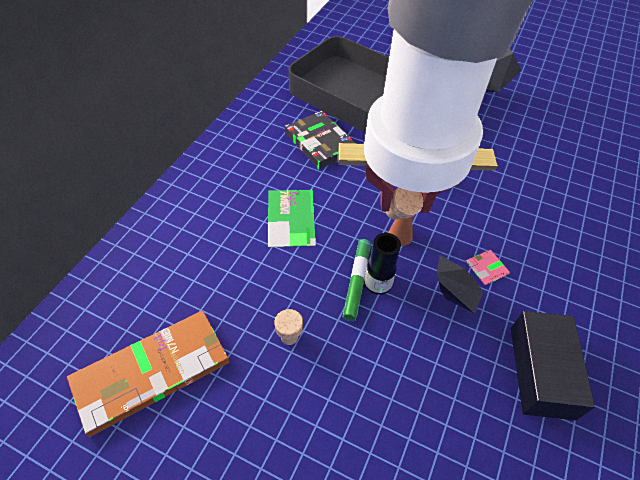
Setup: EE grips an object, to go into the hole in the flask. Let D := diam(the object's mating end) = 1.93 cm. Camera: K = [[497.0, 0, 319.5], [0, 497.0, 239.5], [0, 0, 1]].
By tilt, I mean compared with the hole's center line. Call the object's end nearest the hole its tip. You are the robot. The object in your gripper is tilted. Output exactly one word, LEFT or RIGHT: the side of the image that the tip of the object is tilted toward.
LEFT
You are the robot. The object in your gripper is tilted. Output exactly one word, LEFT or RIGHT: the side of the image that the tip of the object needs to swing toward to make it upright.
RIGHT
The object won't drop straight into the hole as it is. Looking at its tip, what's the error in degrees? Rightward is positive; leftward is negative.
-17°
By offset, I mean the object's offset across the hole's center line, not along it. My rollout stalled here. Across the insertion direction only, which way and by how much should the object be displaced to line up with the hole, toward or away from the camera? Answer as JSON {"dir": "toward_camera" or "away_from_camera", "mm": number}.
{"dir": "toward_camera", "mm": 1.9}
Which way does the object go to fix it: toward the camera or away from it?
Toward the camera, 1.9 mm.
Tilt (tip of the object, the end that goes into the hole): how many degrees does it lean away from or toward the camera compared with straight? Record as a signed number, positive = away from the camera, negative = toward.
19°
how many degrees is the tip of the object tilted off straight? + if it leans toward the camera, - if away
-19°
